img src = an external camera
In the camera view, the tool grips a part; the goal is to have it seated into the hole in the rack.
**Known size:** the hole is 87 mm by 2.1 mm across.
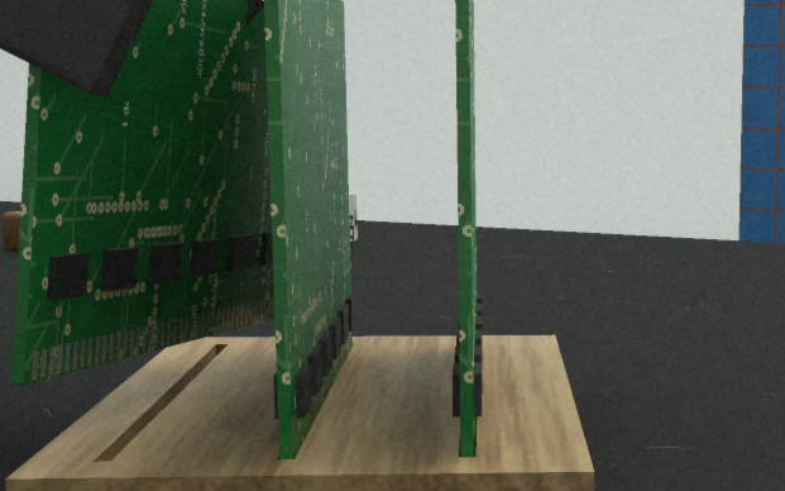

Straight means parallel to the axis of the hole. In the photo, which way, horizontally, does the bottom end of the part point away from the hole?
Left
